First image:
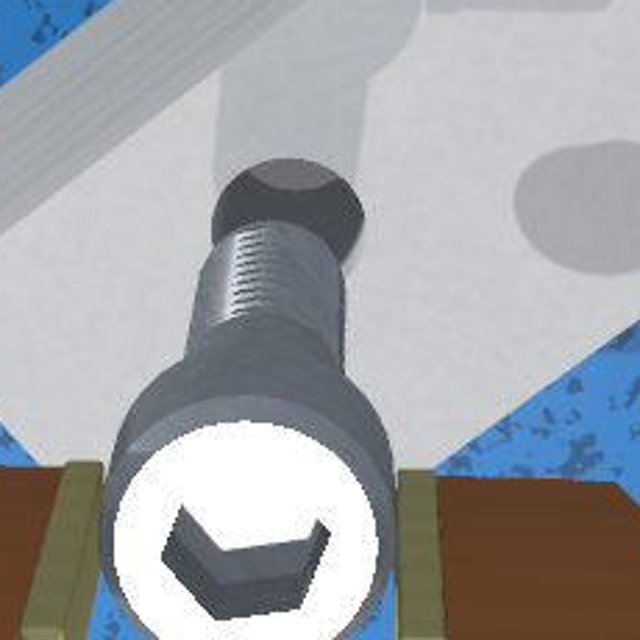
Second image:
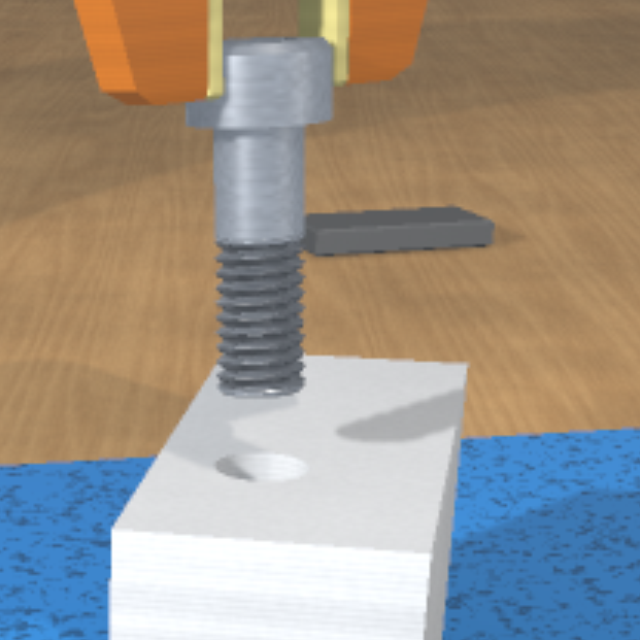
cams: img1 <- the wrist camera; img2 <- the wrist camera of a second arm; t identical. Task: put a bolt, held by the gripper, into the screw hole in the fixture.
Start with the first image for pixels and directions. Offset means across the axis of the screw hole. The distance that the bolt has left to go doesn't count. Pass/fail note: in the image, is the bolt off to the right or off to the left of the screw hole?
Off to the left

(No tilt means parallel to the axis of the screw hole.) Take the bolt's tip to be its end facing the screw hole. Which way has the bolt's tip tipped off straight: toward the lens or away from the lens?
Away from the lens, by 5°.
